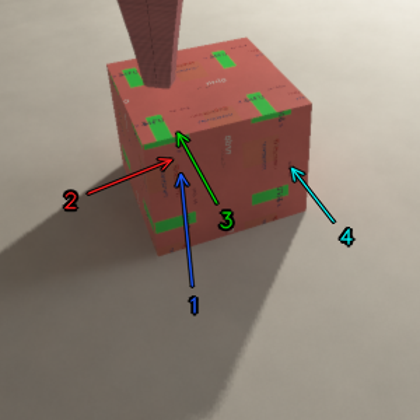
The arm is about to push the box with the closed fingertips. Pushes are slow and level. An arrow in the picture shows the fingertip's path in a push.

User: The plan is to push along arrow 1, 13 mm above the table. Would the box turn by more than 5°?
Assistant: Yes.
